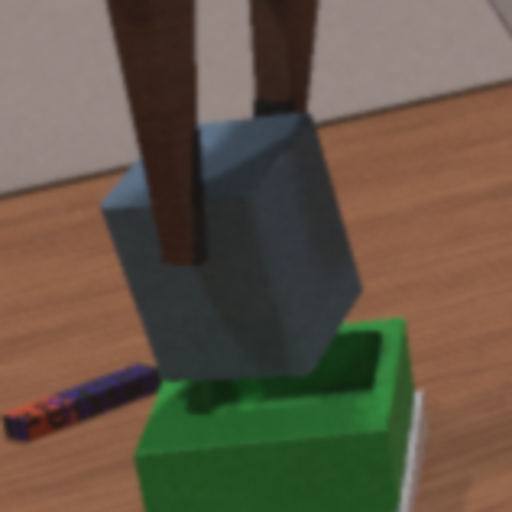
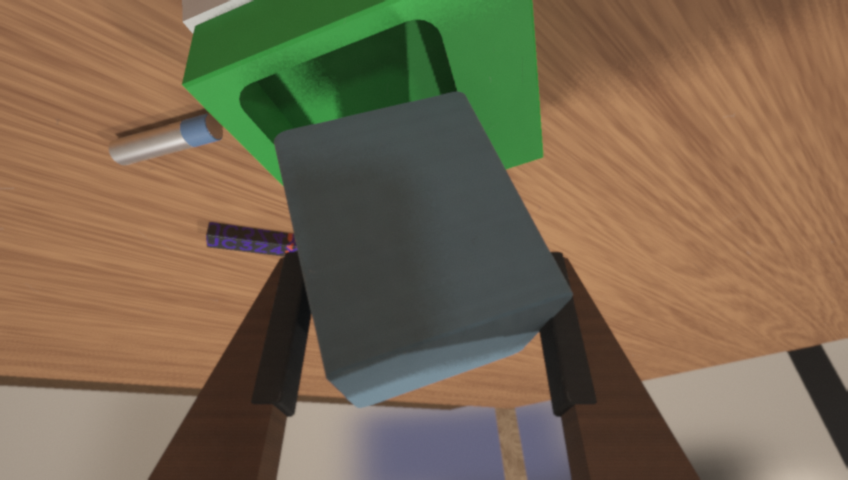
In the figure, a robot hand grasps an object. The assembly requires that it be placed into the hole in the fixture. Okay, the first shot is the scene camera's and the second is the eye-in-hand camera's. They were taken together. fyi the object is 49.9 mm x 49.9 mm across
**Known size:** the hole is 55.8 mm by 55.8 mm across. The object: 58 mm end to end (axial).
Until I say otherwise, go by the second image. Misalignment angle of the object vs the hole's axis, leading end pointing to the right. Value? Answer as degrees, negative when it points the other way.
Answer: -10
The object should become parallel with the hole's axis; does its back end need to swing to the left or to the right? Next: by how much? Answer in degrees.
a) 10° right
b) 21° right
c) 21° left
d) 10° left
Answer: d
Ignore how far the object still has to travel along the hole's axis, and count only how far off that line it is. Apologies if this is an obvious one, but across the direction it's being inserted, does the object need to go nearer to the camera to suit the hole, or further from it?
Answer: nearer
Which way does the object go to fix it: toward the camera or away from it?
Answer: Toward the camera, 5 mm.
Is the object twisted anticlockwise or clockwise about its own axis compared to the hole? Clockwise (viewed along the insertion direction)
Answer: Clockwise
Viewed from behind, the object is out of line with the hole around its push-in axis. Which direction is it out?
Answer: Clockwise
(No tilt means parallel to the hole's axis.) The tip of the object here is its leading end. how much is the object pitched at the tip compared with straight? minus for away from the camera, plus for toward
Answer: +4°
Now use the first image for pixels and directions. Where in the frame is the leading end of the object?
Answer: (263, 334)
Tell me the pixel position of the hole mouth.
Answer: (286, 371)
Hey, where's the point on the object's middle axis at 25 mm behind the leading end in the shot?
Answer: (239, 260)
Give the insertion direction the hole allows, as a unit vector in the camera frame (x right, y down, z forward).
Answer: [0.15, 0.88, 0.45]
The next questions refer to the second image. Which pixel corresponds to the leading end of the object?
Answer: (380, 172)
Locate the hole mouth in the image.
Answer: (371, 131)
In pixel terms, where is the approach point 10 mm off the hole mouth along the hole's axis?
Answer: (374, 156)
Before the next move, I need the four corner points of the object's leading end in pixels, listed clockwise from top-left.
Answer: (272, 133), (465, 89), (450, 197), (315, 234)
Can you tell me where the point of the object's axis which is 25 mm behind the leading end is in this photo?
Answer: (405, 243)
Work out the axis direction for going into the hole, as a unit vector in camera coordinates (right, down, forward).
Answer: [-0.16, -0.84, 0.52]
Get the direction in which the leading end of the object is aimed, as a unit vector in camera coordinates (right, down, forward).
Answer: [-0.32, -0.84, 0.44]
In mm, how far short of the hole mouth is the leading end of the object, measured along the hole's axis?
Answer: 12 mm
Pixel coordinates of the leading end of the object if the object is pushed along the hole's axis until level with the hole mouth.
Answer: (376, 143)
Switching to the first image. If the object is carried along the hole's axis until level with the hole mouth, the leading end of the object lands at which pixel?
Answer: (269, 372)
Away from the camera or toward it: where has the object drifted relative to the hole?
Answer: Away from it
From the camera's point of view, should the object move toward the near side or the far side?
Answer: Toward the near side.
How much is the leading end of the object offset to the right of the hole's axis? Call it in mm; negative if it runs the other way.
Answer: -5
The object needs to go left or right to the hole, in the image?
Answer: Right
